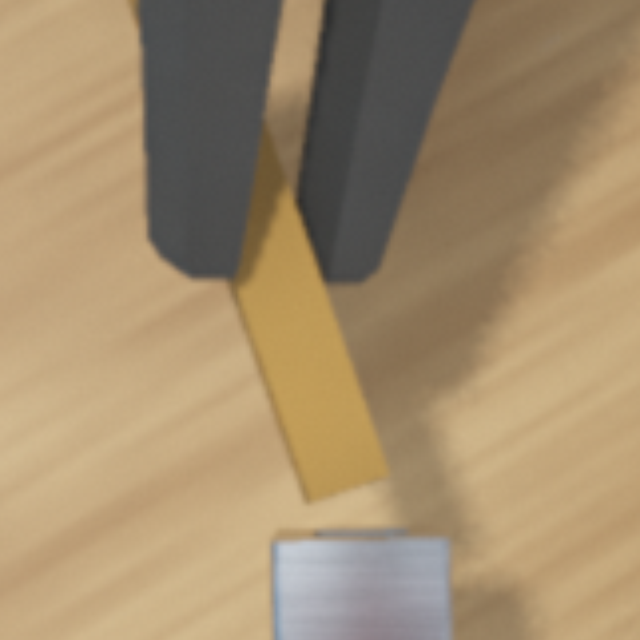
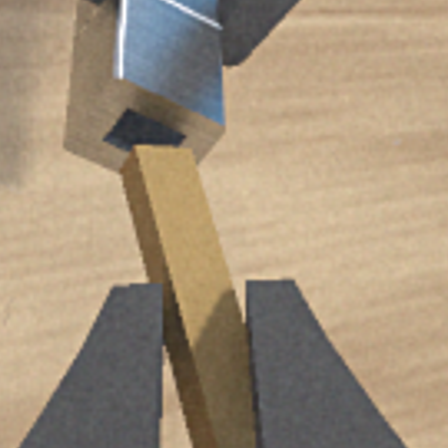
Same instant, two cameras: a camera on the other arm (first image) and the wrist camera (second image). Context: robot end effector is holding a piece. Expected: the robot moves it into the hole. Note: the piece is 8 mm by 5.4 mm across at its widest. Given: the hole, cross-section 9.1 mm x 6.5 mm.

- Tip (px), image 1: (347, 490)
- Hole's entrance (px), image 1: (361, 533)
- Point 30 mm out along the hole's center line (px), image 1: (353, 219)
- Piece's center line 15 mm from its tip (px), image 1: (295, 342)
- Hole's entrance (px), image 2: (144, 138)
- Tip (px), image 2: (155, 159)
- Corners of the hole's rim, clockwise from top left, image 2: (126, 107), (187, 135), (161, 167), (101, 140)
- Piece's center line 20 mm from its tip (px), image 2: (192, 291)
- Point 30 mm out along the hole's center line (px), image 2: (140, 309)
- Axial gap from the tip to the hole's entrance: 4.2 mm
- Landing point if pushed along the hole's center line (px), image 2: (155, 138)
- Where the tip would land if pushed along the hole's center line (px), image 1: (348, 534)

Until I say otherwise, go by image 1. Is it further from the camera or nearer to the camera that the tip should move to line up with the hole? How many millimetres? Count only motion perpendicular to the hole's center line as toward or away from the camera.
0.7 mm further

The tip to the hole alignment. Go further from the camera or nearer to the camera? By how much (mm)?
0.7 mm further

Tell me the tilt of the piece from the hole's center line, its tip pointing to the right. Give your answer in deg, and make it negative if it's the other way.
18.0

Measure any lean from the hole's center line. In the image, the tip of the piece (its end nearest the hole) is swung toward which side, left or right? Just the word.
right

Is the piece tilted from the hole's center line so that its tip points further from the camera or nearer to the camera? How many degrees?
4.4° nearer

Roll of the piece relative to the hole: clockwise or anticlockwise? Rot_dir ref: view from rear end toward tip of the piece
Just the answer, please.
Anticlockwise

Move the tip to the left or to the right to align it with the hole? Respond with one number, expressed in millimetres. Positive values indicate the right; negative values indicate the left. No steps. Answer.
1.2

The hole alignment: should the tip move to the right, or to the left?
Right

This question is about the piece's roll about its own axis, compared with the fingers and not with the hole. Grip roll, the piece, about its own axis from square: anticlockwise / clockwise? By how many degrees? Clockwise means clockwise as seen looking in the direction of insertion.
25.4° clockwise
